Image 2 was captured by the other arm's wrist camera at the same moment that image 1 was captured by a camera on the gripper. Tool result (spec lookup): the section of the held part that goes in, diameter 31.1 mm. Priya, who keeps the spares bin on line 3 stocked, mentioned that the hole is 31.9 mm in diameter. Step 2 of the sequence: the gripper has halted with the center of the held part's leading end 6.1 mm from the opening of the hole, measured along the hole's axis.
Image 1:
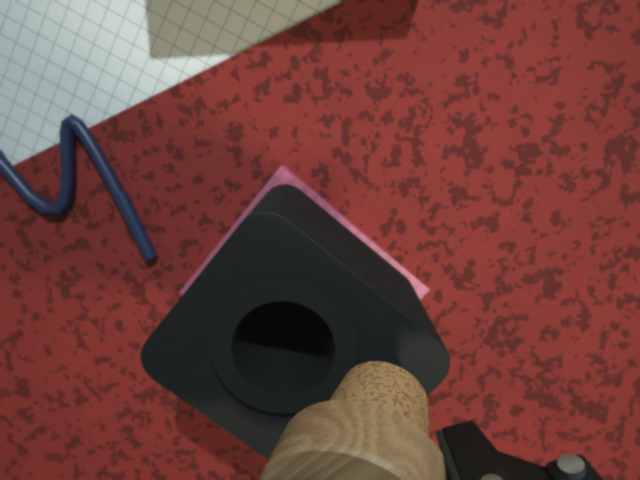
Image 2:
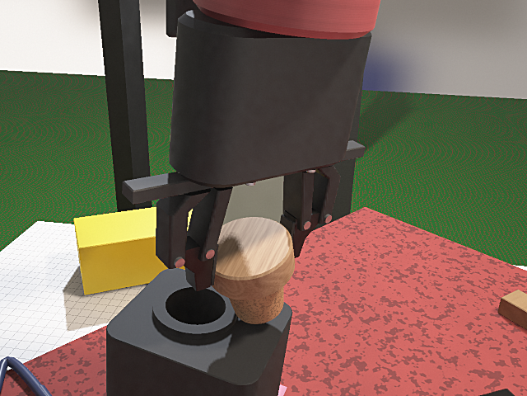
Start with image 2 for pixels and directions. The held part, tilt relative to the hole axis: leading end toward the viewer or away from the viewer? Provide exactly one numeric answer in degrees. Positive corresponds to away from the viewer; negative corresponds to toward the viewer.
+12
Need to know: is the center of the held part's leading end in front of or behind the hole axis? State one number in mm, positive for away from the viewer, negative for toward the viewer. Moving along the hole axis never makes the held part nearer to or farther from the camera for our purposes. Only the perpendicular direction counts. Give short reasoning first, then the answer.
Image 2: leading end at [258, 303], hole at [195, 305]
Image 1: leading end at [383, 398], hole at [283, 349]
Let g be the gap along the axis, d the offset away from image 2's camera, and s the offset to the right in image 2
s ≈ 32.9 mm
In image 2 it looks 2.4 mm out along the axis: 0.79 g + 0.61 d - 0.04 s = 2.4
In image 1 it looks 9.0 mm out along the axis: 0.48 g - 0.86 d + 0.14 s = 9.0
Solving: g = 6.0 mm, d = -1.7 mm
Answer: -1.7
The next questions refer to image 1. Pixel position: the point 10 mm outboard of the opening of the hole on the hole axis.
[280, 366]
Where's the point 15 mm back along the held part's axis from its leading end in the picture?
[372, 435]
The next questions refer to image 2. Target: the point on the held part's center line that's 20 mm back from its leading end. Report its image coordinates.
[253, 277]
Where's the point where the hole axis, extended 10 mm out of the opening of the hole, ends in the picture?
[197, 289]
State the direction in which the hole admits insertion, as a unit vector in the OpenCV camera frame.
[-0.12, 0.90, 0.42]
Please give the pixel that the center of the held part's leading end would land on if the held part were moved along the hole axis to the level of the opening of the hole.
[257, 313]
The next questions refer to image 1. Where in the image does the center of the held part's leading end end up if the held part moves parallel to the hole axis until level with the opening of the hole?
[380, 387]
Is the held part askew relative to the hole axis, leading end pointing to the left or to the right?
Right
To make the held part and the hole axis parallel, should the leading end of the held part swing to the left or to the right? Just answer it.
Left
